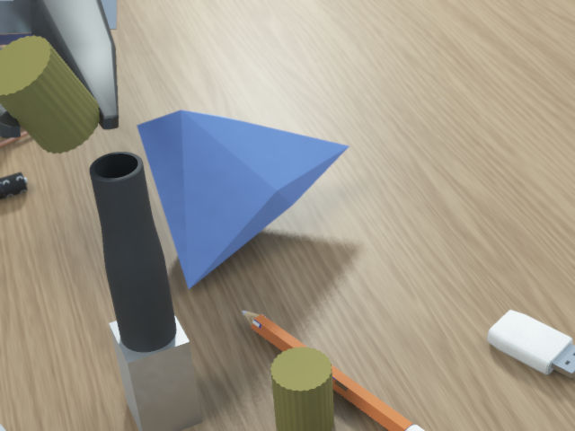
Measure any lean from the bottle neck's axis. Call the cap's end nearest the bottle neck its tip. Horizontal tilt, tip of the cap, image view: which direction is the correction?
Left
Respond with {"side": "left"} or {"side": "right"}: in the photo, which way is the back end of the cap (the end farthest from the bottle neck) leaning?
{"side": "left"}
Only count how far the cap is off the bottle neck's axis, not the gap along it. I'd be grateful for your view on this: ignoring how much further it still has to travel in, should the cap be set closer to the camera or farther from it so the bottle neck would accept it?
closer
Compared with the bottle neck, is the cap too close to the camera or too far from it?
Too far
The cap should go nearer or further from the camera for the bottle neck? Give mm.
Nearer, 5.4 mm.
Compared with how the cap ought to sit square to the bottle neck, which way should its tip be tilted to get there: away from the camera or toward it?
Toward it
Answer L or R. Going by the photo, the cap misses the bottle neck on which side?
L
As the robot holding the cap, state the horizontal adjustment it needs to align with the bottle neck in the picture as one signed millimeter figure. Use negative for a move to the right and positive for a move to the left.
-11.5 mm
